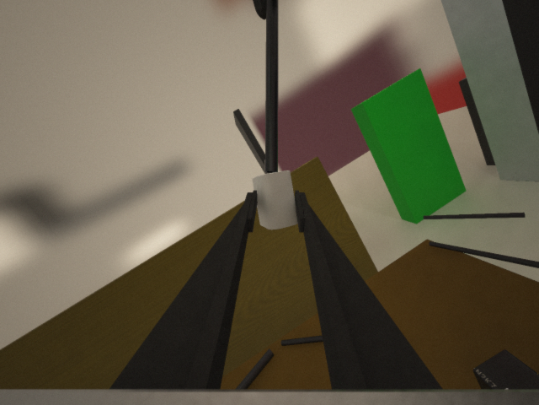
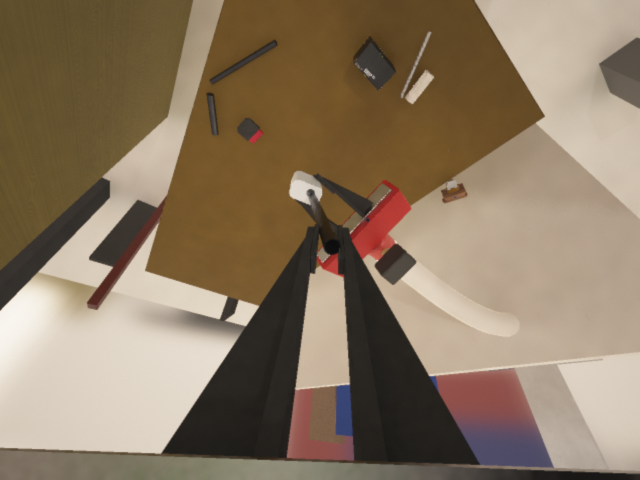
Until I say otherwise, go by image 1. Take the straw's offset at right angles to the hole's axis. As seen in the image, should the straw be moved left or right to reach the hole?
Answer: Right
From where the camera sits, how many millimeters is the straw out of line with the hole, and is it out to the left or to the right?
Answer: 1.6 mm, to the left
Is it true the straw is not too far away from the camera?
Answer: Yes
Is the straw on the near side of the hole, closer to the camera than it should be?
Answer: Yes
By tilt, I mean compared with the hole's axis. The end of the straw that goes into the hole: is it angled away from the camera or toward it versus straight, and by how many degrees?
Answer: Toward the camera, 6°
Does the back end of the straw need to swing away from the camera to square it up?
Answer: No
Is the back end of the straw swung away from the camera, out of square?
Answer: Yes
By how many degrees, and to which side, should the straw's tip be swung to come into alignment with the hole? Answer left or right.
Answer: 10 degrees, right
